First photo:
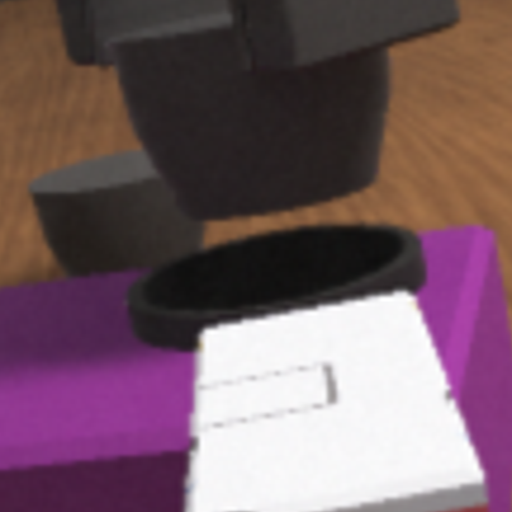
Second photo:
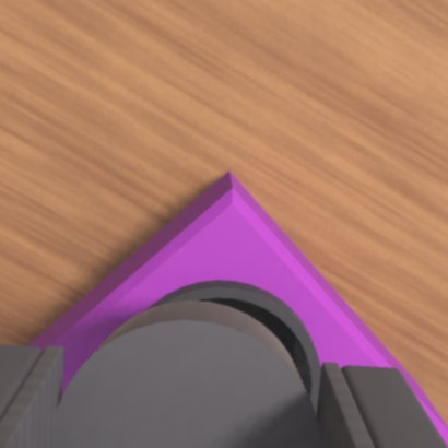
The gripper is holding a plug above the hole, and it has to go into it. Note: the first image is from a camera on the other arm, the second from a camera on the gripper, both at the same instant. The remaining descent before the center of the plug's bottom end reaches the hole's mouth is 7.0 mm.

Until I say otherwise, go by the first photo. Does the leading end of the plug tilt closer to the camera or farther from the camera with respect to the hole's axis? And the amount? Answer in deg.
Closer, 3°
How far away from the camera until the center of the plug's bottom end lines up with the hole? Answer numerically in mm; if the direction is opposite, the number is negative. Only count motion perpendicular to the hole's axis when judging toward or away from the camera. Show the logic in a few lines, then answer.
The first photo: leading end at (279,195), hole at (273,265)
The second photo: leading end at (198,376), hole at (219,387)
Let g be the gap along the axis, d the offset away from the first photo's camera, and s the offset to the right in the first photo
s ≈ 2.3 mm
In the first photo it looks 8.2 mm out along the axis: 0.97 g + 0.26 d = 8.2
In the second photo it looks -3.3 mm across the axis (right is positive): -0.81 d + 0.59 s = -3.3
Solving: g = 6.9 mm, d = 5.7 mm
Final answer: -5.7
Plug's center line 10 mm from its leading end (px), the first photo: (264,115)
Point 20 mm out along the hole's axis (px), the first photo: (241,102)
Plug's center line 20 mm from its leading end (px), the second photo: (187,440)
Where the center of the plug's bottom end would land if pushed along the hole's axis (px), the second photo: (199,358)
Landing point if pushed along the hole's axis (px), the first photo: (290,250)
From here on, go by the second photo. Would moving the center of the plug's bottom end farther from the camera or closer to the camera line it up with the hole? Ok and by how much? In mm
Farther, 5.2 mm
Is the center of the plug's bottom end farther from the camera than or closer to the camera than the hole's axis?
Closer
